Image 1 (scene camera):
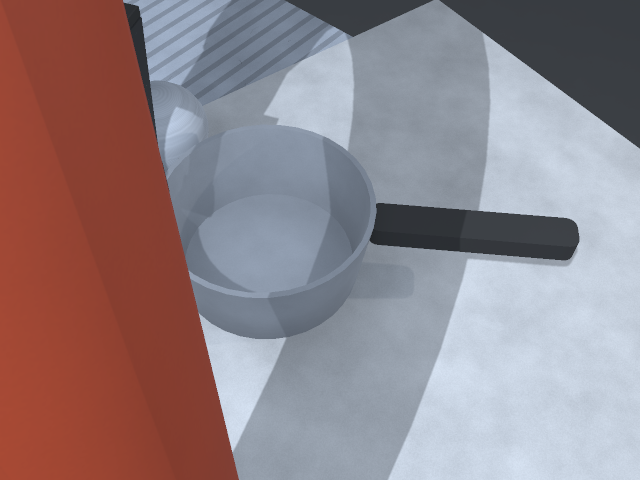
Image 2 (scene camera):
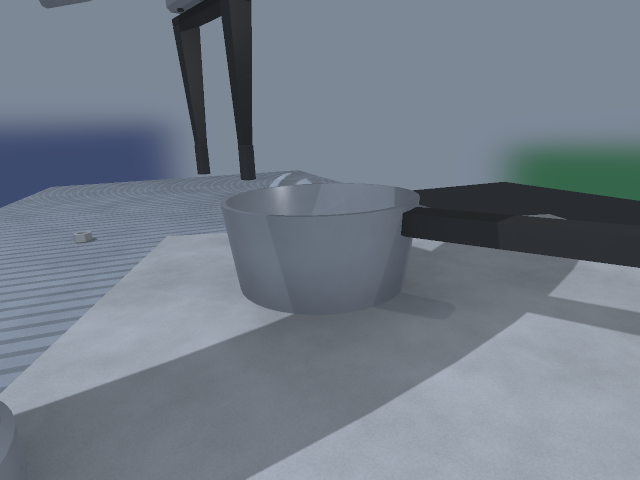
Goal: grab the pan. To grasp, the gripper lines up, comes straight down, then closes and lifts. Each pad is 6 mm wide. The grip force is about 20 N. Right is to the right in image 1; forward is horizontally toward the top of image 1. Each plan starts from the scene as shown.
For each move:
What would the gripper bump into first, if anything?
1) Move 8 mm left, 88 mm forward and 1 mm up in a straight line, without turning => Nothing
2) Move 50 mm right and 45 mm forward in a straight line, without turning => Nothing
